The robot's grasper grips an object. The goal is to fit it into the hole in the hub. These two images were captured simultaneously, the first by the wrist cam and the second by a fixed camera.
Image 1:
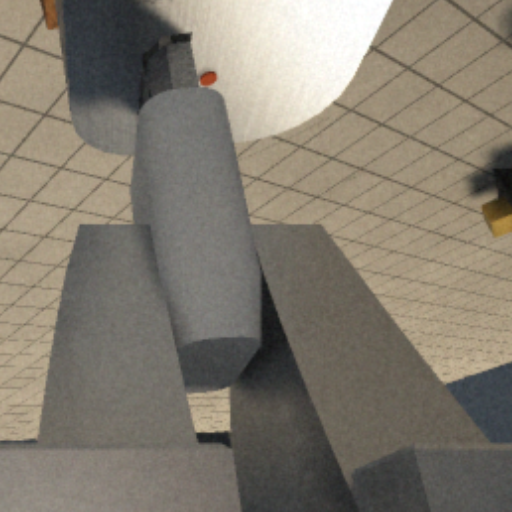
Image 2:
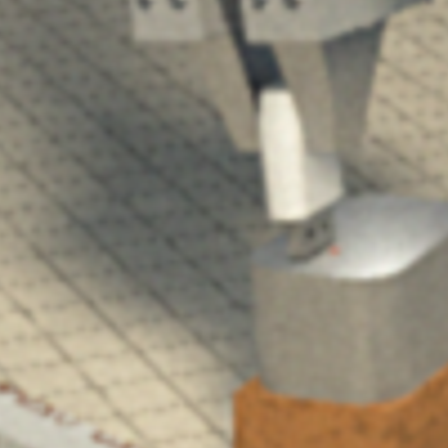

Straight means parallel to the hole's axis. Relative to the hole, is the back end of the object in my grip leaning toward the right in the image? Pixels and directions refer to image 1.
No
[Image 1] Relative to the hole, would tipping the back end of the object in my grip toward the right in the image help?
Yes
